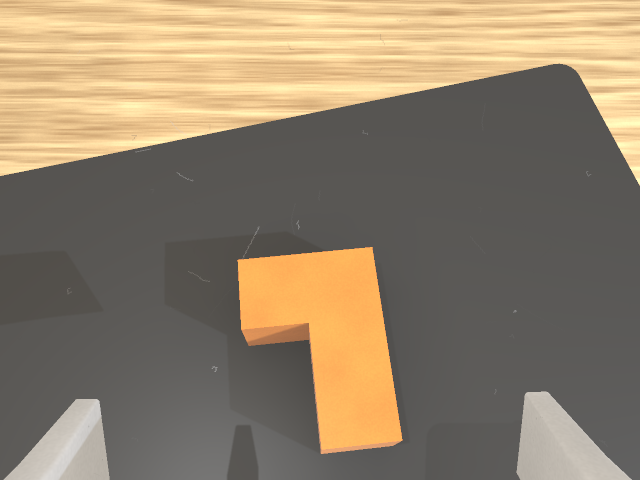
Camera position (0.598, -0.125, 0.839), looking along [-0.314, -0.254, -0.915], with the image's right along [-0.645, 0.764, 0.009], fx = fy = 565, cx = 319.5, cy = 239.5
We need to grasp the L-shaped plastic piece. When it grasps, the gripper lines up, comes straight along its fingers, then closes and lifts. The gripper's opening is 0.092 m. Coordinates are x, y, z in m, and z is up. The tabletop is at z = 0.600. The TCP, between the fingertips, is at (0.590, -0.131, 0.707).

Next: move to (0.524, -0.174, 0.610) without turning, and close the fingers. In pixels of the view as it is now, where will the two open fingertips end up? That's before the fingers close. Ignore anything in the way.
(231, 268) and (442, 266)

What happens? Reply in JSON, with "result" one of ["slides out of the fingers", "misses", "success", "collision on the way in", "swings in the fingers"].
{"result": "success"}

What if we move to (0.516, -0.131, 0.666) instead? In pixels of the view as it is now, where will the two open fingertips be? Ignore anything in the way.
(319, 268) and (598, 265)
